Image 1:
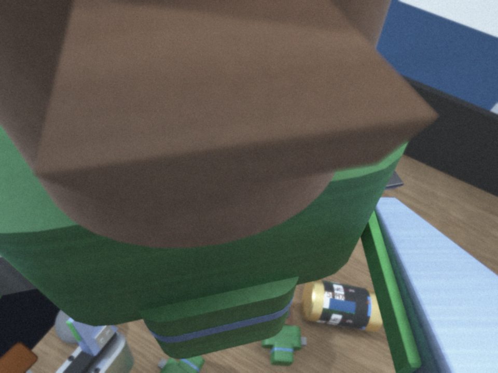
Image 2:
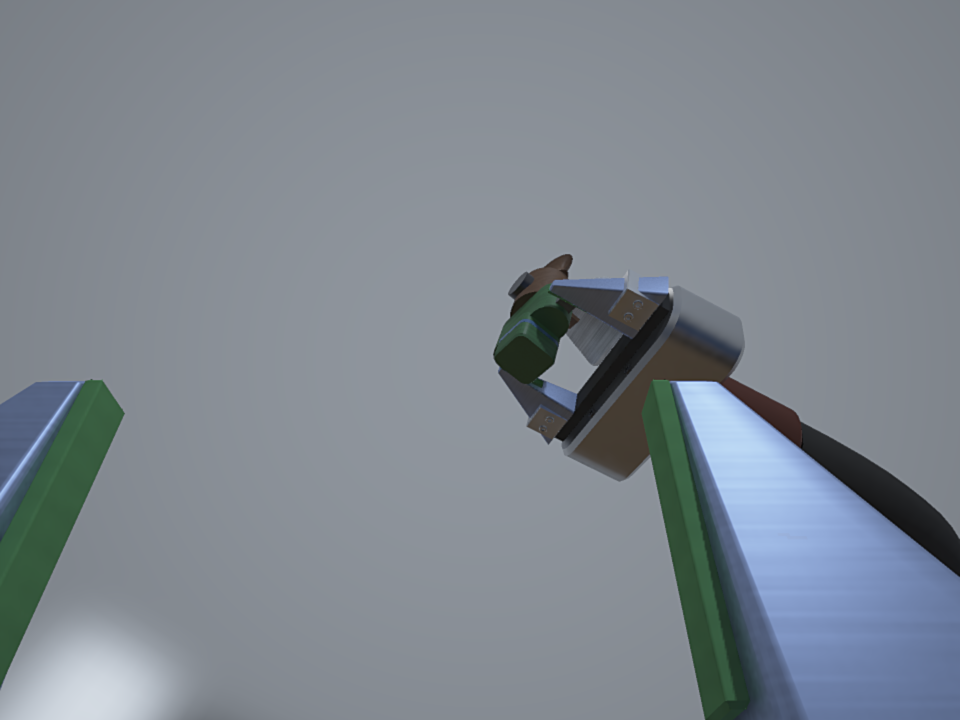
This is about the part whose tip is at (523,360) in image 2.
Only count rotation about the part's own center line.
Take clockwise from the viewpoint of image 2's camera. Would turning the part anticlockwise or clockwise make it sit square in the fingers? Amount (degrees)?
13.3° anticlockwise

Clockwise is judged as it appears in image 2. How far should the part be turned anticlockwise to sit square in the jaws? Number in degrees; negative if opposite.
13.3
